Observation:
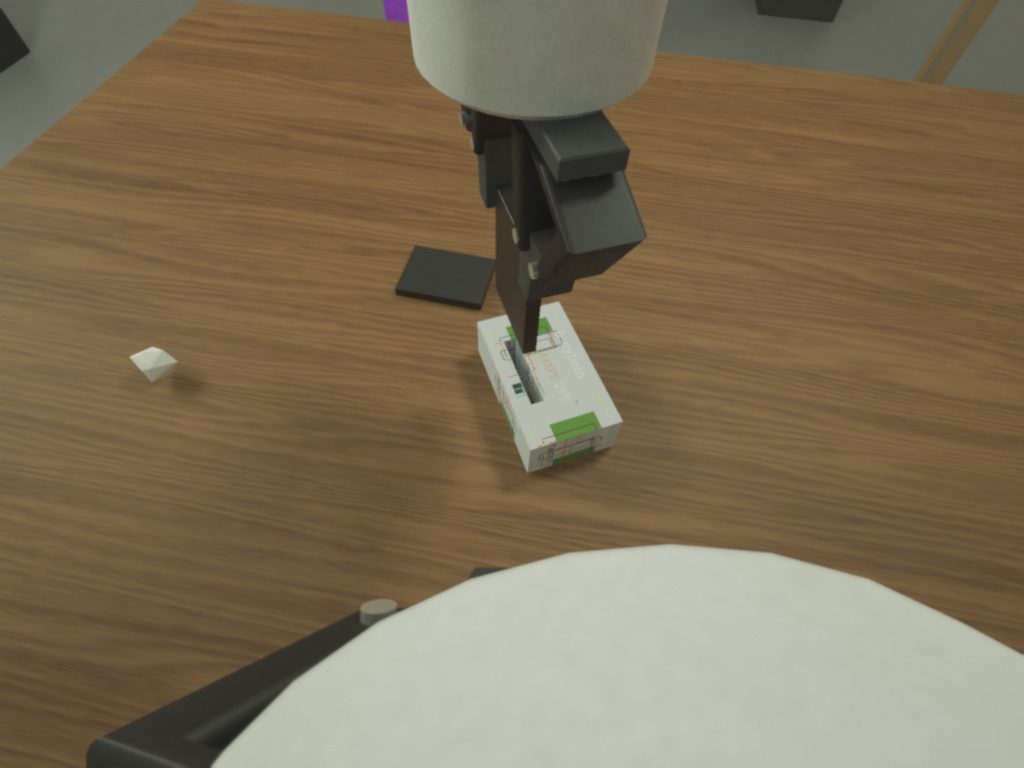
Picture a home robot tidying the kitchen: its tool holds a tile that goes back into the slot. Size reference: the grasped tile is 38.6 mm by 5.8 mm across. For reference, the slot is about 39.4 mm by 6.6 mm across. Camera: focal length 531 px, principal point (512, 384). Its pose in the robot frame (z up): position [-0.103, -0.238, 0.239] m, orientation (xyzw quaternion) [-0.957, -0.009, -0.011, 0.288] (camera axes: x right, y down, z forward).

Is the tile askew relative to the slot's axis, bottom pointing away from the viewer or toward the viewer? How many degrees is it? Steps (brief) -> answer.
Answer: If it were straight, the tile would be seen about 41° from end-on
It's seen about 41° from end-on
Its tail end leans 41 - 41 = 0°
Final answer: 0°

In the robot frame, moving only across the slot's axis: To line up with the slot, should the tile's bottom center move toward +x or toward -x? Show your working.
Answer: Move to the right ≈ 5.4 mm, along [1.00, -0.05, 0.00]
Move away from the viewer ≈ 1.7 mm, along [0.05, 1.00, 0.00]
x: 5.4 × 1.0 + 1.7 × 0.05 = 5.5 mm
Final answer: +x

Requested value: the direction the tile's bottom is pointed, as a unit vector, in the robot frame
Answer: [0.00, 0.00, -1.00]

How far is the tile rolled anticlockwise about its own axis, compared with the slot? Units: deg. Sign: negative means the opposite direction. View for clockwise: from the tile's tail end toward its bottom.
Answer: -2

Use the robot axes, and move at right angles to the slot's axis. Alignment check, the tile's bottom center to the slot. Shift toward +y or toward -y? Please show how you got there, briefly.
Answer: Move to the right ≈ 5.4 mm, along [1.00, -0.05, 0.00]
Move away from the viewer ≈ 1.7 mm, along [0.05, 1.00, 0.00]
y: 5.4 × -0.05 + 1.7 × 1.0 = 1.4 mm
Final answer: +y

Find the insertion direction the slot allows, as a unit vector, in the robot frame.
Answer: [0.00, 0.00, -1.00]

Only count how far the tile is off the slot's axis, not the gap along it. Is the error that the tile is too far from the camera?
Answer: No

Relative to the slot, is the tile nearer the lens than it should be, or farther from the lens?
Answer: Nearer
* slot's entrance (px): (523, 369)
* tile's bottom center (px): (515, 318)
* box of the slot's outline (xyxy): [504, 338, 544, 404]
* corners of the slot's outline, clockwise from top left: (504, 341), (516, 338), (544, 400), (531, 404)
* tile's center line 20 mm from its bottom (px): (516, 285)
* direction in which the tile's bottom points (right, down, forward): [-0.03, 0.55, 0.83]
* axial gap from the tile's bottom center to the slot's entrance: 40.5 mm
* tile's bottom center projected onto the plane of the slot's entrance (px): (512, 372)
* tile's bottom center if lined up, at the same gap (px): (527, 315)
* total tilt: 0°
